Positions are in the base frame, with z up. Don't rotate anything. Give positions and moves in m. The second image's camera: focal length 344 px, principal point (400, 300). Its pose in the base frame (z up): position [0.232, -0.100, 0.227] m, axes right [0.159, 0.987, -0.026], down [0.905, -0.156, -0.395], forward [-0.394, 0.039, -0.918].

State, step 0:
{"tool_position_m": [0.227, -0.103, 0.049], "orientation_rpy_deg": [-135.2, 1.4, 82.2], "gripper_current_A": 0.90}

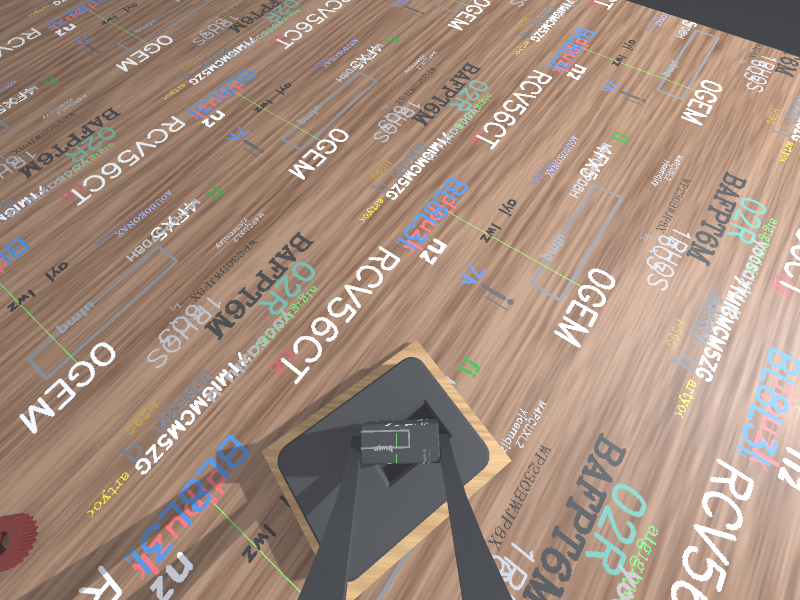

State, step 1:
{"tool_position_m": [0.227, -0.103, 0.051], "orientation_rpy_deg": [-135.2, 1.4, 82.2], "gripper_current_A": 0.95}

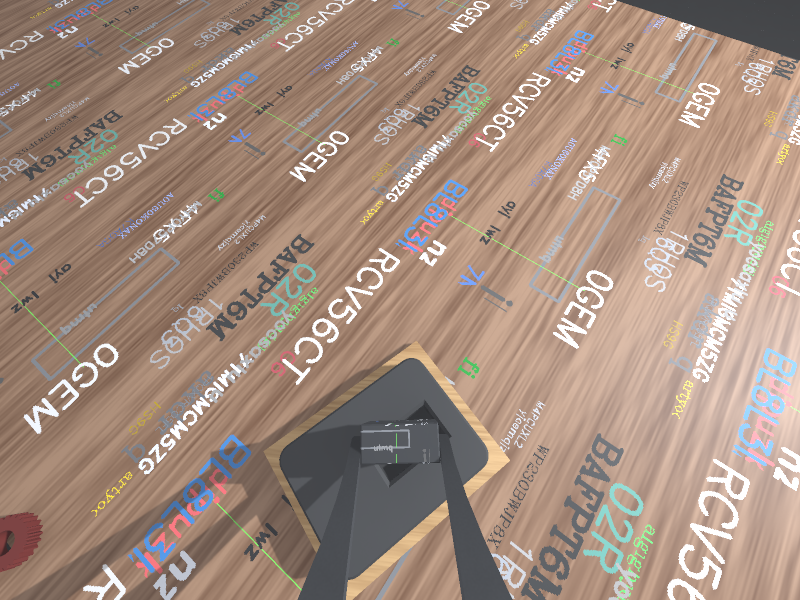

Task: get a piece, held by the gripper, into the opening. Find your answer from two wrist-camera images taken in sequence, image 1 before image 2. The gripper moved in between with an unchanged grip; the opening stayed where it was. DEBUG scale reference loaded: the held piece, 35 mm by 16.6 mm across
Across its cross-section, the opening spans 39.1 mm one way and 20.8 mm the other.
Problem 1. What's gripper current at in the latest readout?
0.95 A

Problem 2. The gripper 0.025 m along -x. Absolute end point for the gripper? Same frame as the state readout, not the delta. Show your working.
Now at [0.227, -0.103, 0.051]
Move by [-0.025, 0.000, 0.000]
x: 0.227 - 0.025 = 0.202
y: -0.103 + 0.000 = -0.103
z: 0.051 + 0.000 = 0.051
Answer: [0.202, -0.103, 0.051]

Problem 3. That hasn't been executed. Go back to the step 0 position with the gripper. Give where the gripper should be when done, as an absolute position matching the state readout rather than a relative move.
[0.227, -0.103, 0.049]
